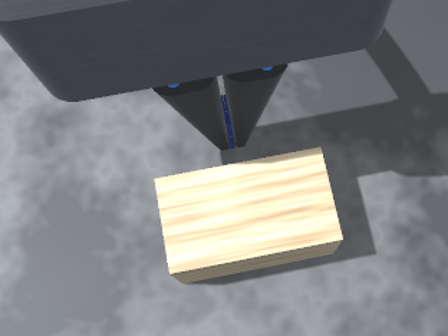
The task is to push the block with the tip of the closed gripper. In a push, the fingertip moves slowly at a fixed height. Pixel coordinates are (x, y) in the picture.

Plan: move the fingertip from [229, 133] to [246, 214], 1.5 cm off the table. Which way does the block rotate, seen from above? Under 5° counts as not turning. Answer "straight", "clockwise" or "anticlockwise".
straight
